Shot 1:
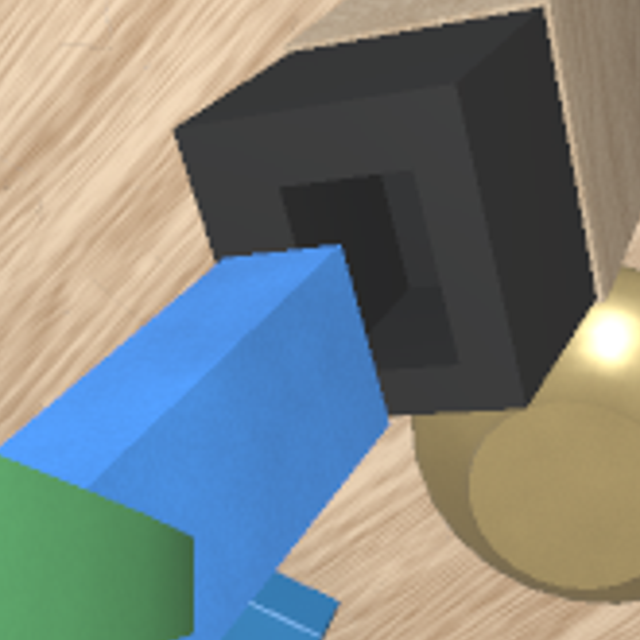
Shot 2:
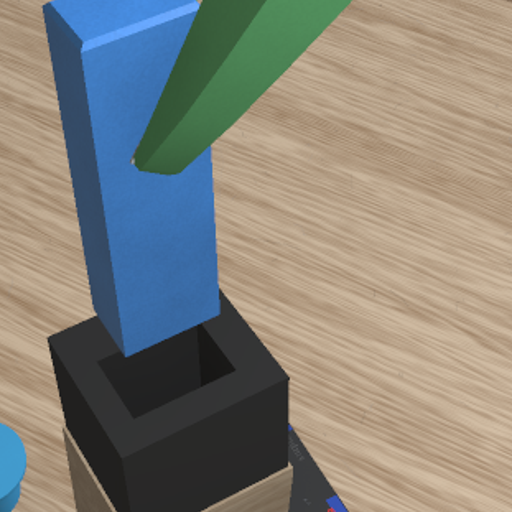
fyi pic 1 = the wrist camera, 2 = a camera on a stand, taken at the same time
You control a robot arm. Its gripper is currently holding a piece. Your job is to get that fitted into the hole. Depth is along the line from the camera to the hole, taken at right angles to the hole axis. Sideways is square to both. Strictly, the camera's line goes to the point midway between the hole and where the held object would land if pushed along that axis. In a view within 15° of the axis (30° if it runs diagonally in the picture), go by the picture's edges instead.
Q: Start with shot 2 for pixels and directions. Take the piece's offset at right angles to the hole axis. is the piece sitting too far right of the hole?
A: no
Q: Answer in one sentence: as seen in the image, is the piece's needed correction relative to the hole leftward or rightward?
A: Its needed correction is rightward.
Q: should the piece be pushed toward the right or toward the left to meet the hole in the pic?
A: toward the right
